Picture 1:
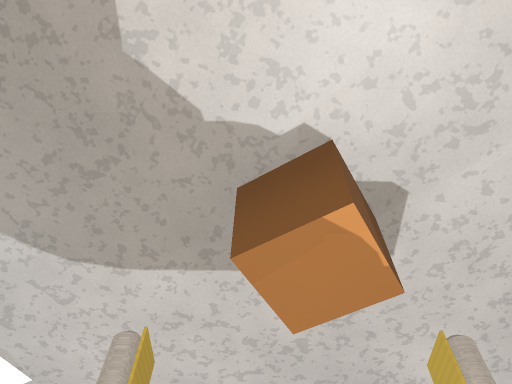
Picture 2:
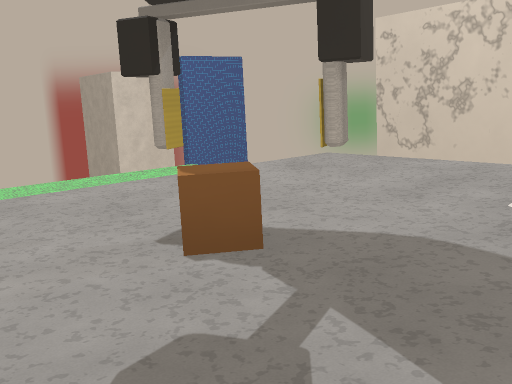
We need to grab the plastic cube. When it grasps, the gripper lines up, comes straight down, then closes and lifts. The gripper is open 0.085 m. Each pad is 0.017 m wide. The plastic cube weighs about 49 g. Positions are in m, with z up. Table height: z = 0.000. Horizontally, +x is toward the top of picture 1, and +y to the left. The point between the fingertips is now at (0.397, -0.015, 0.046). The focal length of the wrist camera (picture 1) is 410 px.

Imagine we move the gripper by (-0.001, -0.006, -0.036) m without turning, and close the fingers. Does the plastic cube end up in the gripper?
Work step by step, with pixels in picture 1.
Open fingertips: (188, 266) and (413, 268)
Their height above the table: 0.010 m
Way in: clear.
The fingers overlap it by 0.027 m from their tips.
They meet a corner or a slope.
That's too steep for friction to hold.
Answer: No.
